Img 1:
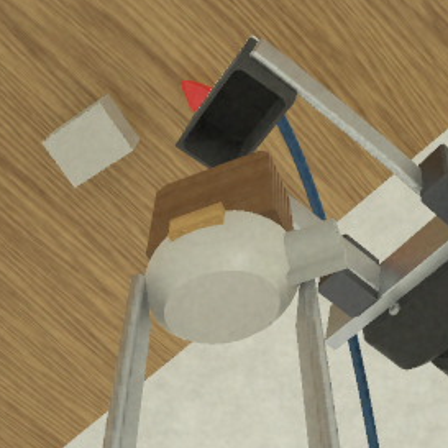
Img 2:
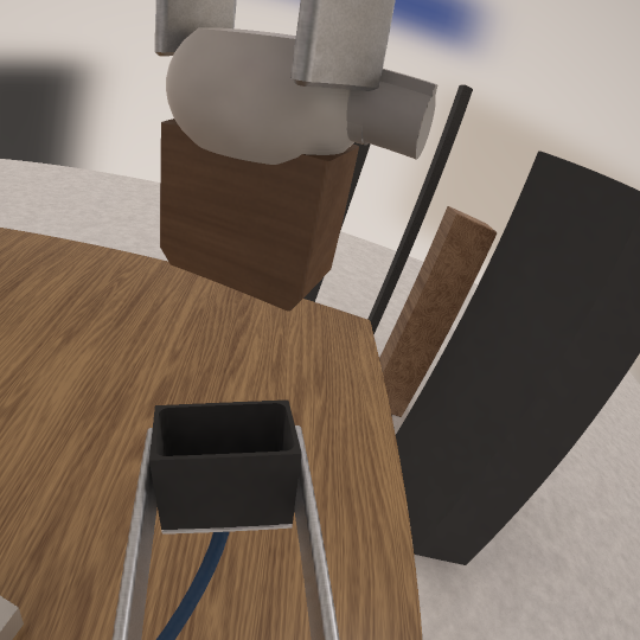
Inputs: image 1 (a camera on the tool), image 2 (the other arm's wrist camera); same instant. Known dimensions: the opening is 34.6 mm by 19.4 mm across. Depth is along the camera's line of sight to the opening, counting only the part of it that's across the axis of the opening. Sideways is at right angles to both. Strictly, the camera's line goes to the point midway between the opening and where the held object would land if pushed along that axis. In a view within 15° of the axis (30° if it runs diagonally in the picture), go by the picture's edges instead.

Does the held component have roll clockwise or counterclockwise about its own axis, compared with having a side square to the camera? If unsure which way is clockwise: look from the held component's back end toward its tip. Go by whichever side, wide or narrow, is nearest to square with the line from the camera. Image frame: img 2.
Clockwise
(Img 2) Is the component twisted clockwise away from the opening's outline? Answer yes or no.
Yes
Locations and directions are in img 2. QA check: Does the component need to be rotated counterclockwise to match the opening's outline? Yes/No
Yes
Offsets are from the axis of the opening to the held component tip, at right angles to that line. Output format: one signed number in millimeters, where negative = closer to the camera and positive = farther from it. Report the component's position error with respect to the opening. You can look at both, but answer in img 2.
-3.8
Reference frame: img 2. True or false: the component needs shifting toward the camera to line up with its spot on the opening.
False
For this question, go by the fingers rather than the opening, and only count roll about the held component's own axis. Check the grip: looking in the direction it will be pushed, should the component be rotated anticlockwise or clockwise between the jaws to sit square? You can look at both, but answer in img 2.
It should be rotated clockwise between the jaws.
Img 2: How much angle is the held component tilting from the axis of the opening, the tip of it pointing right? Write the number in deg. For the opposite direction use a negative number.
-5.7
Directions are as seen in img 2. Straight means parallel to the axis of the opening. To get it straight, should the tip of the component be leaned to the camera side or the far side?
Lean it 9.7° to the camera side.
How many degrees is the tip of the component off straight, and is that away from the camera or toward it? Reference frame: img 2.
9.7°, away from the camera
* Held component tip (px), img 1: (222, 189)
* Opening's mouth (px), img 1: (232, 124)
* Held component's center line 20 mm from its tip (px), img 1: (222, 233)
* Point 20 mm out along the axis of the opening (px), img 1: (219, 152)
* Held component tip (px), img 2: (243, 271)
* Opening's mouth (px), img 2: (223, 428)
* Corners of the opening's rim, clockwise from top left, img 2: (159, 408), (284, 402), (296, 450), (154, 456)
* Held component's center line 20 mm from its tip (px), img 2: (254, 178)
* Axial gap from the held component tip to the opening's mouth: 43.9 mm
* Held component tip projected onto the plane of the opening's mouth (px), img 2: (243, 437)
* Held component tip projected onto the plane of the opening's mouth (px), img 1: (251, 121)
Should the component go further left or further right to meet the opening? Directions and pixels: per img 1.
left
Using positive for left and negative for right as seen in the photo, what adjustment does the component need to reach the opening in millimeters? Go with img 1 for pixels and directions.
+5.0 mm
